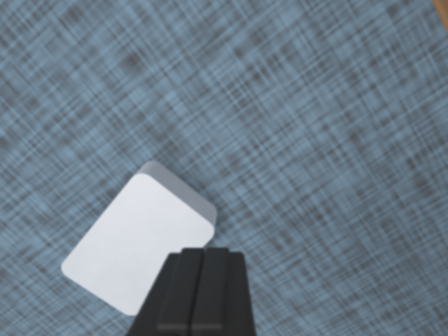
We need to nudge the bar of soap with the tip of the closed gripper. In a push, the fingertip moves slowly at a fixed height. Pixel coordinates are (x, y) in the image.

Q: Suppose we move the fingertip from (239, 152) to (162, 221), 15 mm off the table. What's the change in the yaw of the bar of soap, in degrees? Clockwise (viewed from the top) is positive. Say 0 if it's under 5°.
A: 0
